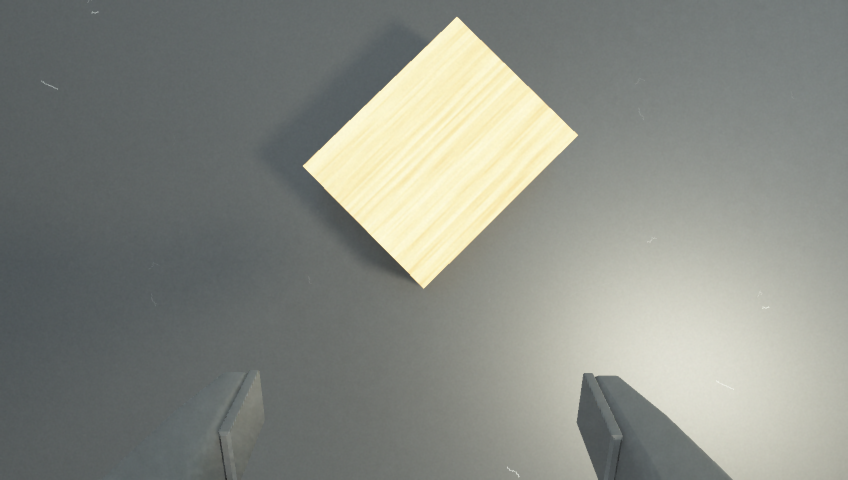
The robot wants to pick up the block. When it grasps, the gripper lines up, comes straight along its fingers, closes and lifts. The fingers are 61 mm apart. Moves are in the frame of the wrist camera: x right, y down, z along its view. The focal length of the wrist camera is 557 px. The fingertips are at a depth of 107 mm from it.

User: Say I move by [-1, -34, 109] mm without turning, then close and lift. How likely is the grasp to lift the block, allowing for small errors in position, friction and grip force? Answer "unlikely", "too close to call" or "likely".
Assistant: unlikely
